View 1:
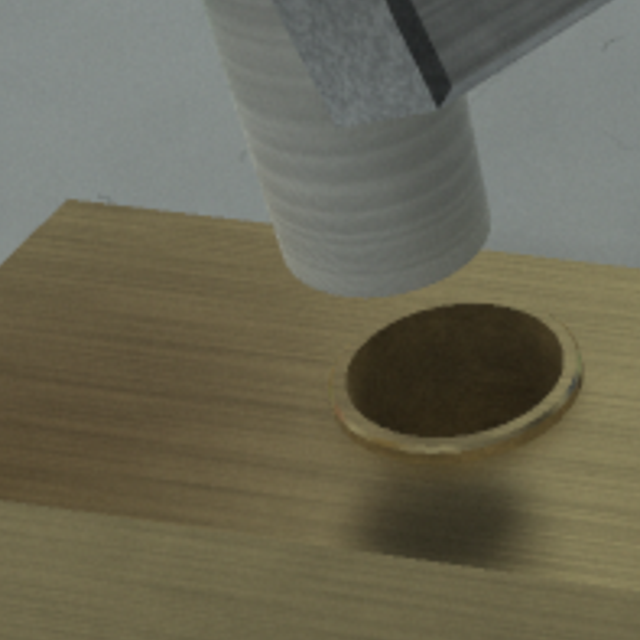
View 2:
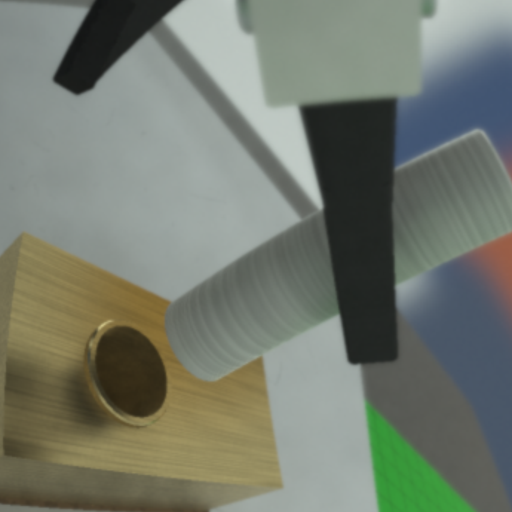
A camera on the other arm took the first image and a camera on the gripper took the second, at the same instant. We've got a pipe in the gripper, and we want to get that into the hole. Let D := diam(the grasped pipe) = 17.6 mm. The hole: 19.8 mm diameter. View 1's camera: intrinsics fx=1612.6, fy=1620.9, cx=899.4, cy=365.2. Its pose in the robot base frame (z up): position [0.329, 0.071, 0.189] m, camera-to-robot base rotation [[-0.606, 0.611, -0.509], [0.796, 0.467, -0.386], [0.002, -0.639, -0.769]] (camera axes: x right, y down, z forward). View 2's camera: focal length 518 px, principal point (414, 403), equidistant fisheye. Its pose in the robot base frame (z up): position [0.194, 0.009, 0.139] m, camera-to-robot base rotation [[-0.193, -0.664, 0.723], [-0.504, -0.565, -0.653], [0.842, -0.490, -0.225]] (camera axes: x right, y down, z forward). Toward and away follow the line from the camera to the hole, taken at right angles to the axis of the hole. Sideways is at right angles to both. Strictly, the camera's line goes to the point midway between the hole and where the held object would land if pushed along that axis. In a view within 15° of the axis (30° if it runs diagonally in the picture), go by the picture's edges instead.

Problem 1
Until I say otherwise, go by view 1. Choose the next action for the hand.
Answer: Swing the pipe's tail end 3° right and 4° farther from the camera, pivoting on its tip. Shift the pipe 3.7 mm right. Then guide it straight in.
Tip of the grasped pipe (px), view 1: (387, 230)
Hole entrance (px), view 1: (456, 367)
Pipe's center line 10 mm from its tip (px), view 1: (362, 134)
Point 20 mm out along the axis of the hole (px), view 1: (423, 183)
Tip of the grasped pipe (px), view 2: (196, 339)
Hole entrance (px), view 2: (133, 370)
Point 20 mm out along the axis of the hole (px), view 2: (201, 333)
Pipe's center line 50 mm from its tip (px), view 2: (431, 210)
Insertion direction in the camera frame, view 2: [-0.91, 0.31, 0.29]
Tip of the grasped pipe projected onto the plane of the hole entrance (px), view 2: (144, 367)
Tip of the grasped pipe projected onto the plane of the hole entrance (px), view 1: (415, 372)
